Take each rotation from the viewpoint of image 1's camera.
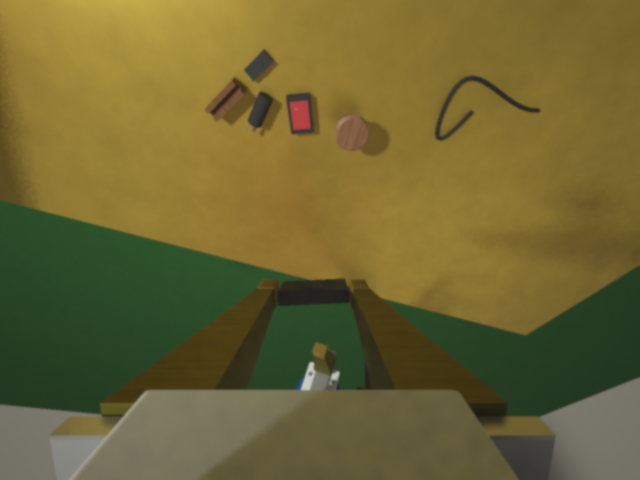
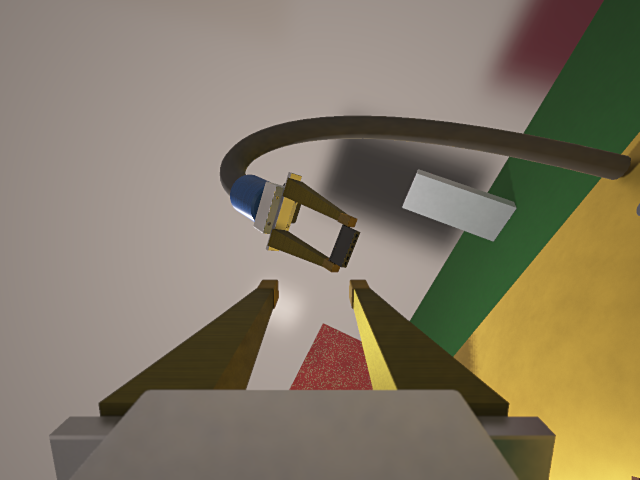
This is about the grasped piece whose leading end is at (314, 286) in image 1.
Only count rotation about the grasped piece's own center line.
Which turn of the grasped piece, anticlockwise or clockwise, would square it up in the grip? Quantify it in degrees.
Clockwise, 3.0 degrees
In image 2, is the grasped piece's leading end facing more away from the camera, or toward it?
Toward
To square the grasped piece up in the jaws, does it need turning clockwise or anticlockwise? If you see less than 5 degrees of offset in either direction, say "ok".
ok
